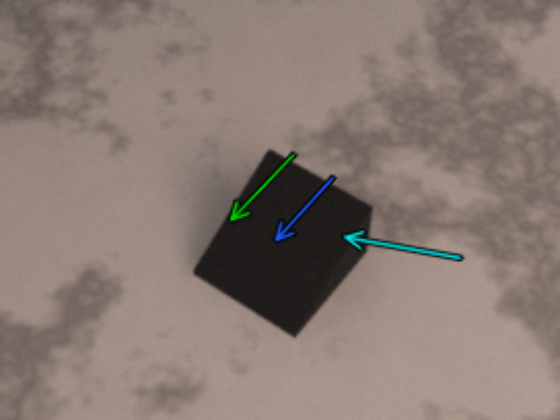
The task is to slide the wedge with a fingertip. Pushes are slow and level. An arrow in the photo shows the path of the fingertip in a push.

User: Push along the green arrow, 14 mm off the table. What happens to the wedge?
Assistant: It slides, and turns counterclockwise by about 45° (seen from above).
